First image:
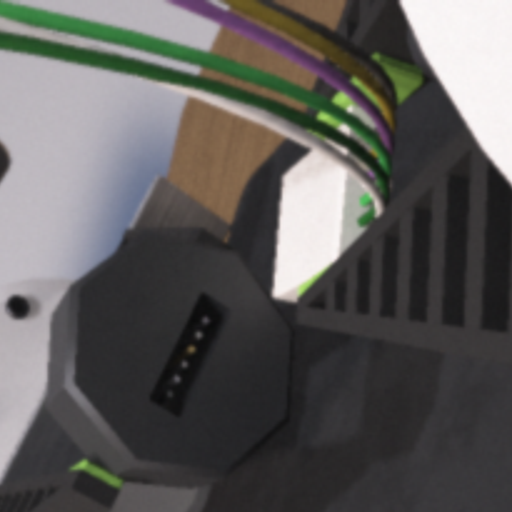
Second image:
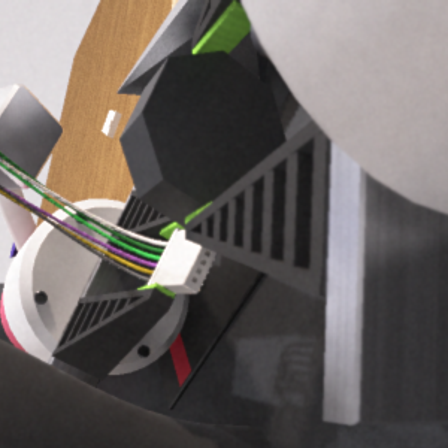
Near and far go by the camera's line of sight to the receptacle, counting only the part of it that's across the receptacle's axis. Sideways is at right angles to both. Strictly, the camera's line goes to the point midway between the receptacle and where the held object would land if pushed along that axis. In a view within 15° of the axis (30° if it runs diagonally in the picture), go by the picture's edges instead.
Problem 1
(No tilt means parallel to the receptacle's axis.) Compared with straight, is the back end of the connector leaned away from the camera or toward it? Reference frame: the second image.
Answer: Away from the camera
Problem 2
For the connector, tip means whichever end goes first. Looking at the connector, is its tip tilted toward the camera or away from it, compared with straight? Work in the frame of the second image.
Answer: toward
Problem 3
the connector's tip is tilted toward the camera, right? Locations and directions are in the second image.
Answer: yes
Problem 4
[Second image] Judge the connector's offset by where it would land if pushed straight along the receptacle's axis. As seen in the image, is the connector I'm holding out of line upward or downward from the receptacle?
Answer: downward
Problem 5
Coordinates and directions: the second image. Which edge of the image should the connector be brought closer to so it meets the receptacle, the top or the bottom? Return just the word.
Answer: top
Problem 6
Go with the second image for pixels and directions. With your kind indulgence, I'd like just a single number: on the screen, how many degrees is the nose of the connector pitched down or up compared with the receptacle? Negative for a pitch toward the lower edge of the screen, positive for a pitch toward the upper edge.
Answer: -5°
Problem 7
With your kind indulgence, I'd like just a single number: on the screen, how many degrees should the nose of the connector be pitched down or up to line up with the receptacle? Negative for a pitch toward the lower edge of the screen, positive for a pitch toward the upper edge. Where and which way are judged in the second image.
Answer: +5°
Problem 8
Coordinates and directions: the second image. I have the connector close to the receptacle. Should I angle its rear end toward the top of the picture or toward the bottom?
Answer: Bottom
